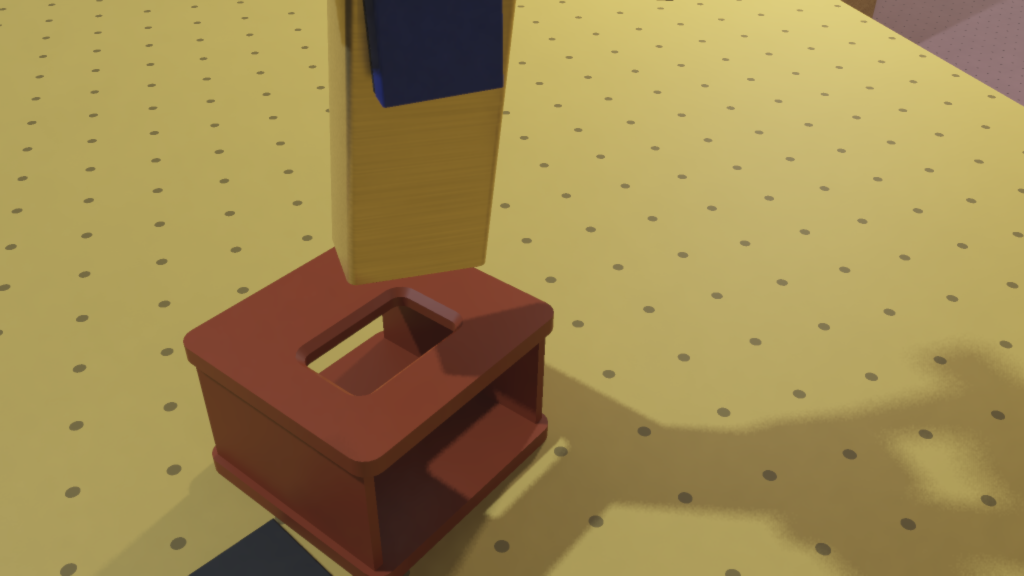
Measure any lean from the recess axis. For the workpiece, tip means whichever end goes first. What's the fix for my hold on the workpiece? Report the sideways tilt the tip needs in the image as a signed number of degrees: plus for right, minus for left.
5°

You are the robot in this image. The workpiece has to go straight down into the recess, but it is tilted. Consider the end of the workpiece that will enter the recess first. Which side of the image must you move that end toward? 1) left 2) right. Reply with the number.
2

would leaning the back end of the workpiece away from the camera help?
yes

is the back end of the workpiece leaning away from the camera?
no

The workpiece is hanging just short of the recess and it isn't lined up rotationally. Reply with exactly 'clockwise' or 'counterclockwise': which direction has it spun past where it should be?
clockwise

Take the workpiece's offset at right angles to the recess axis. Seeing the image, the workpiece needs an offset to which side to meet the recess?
The left

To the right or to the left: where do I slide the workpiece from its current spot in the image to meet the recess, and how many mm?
To the left, 8.4 mm

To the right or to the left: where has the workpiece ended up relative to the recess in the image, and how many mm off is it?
To the right, 8.4 mm
